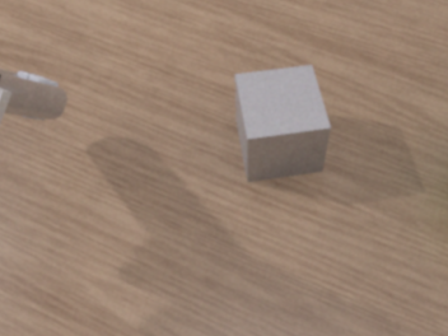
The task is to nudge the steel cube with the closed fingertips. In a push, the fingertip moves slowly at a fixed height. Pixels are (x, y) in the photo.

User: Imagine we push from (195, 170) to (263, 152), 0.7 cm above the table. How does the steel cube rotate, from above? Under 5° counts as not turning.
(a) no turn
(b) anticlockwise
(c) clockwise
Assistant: b
